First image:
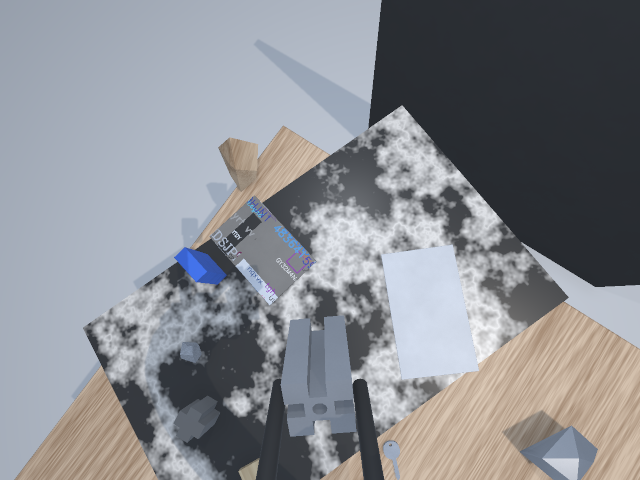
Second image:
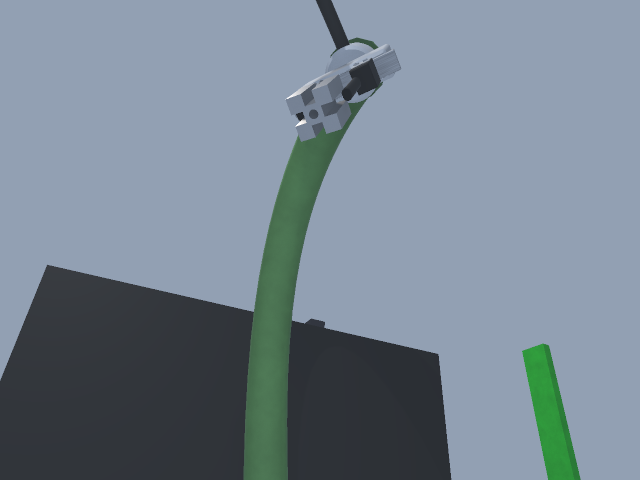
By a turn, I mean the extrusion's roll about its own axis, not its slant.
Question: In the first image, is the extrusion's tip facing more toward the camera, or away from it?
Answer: Away

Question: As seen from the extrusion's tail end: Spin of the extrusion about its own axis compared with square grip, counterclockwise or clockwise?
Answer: Counterclockwise

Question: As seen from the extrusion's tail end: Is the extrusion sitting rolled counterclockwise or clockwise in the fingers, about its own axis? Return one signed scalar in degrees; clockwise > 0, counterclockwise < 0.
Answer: -6

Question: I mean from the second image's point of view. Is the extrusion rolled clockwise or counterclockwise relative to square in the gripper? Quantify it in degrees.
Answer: Clockwise, 6°
